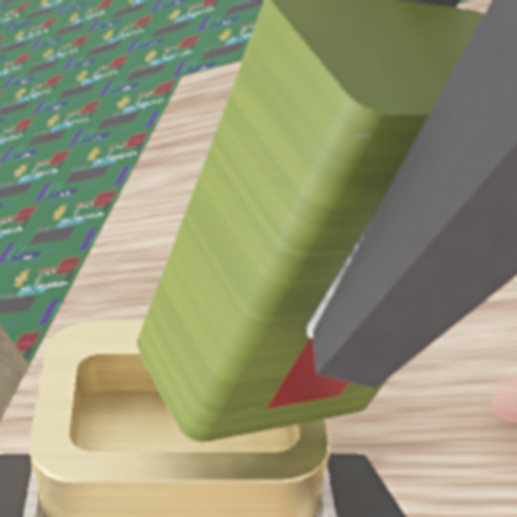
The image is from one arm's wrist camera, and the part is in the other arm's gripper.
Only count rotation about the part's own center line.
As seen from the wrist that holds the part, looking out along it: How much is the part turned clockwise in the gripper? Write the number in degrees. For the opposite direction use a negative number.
-26
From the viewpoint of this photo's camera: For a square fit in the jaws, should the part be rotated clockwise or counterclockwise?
Clockwise
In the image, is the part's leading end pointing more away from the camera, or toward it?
Away
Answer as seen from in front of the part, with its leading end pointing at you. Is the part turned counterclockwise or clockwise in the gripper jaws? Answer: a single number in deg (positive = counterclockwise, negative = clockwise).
-26
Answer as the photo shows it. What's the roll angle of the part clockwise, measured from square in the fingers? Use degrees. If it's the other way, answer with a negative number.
-26
